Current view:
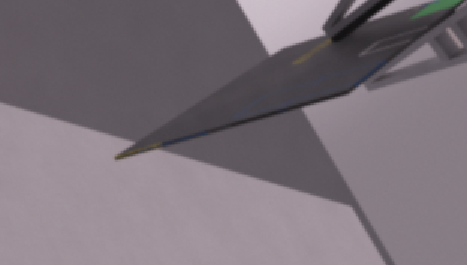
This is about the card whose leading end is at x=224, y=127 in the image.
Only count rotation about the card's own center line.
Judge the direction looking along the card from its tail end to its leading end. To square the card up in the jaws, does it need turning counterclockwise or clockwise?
clockwise
